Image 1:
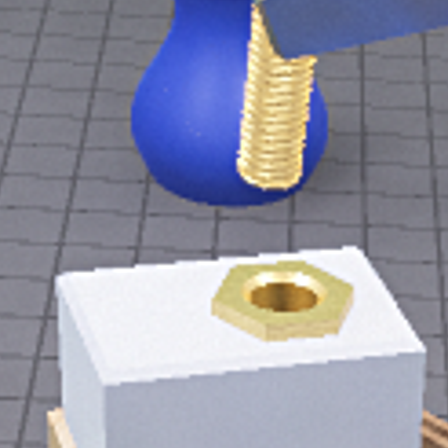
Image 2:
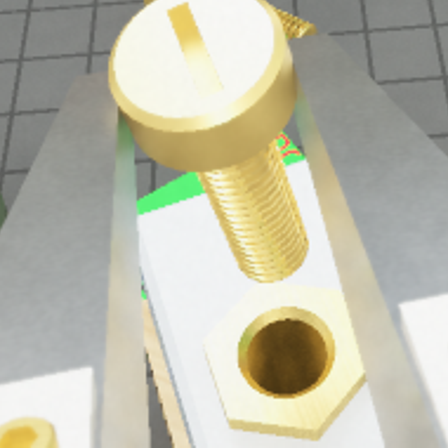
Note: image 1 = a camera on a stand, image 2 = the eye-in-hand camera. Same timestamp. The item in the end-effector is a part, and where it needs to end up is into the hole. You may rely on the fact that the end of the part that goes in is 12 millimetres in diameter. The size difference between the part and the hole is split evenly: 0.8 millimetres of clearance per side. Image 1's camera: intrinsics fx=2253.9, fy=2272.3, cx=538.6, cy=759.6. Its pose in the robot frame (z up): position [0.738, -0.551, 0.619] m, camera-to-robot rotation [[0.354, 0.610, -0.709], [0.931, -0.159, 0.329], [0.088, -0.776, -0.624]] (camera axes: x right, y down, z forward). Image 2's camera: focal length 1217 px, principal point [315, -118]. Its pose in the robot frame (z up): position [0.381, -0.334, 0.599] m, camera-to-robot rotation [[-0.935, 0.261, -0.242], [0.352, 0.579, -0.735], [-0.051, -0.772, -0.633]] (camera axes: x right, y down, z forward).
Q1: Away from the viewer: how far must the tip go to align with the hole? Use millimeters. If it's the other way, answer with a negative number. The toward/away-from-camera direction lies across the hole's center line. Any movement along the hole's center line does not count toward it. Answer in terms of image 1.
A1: 0.3
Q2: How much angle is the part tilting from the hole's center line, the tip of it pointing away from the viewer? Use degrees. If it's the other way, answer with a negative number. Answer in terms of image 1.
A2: 7
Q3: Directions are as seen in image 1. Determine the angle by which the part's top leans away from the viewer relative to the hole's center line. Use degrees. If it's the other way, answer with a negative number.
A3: -7
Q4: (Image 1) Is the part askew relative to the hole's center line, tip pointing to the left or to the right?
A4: left
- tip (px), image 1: [268, 172]
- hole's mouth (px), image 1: [284, 291]
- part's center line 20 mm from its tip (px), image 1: [279, 75]
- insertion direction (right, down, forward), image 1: [-0.09, 0.78, 0.62]
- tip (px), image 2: [272, 248]
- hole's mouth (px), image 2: [286, 351]
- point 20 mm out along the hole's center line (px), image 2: [277, 282]
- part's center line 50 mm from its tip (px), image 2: [196, 54]
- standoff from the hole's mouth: 24.3 mm
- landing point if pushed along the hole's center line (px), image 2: [283, 333]
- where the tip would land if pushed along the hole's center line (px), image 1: [267, 291]
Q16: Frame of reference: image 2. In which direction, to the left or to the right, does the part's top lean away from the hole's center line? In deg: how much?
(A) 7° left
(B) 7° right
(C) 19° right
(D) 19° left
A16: A
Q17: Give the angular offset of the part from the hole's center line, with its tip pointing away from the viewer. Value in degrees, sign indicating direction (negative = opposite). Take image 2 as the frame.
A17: 5
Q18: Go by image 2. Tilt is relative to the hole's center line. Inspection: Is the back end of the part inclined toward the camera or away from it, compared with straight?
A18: The back end is inclined 5° toward the camera.
